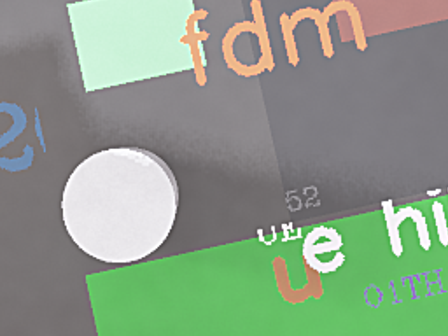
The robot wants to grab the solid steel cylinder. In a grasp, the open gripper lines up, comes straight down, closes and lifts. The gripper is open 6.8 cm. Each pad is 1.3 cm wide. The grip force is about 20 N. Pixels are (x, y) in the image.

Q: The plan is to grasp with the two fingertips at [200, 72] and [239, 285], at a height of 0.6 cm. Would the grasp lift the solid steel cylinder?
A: No.
